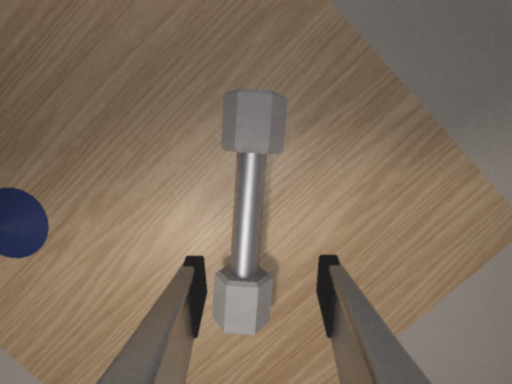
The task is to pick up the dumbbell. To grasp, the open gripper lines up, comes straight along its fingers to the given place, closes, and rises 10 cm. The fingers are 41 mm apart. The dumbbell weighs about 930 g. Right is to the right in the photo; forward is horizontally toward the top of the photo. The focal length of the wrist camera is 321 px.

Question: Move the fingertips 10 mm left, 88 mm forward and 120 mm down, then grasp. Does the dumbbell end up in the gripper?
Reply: No.

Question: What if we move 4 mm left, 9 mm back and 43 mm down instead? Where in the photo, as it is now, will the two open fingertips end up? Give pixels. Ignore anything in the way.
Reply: (211, 256) and (292, 256)

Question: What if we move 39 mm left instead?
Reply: (100, 273) and (210, 273)

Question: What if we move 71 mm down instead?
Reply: (226, 225) and (296, 225)

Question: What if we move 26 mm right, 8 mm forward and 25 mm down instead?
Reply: (274, 233) and (367, 233)
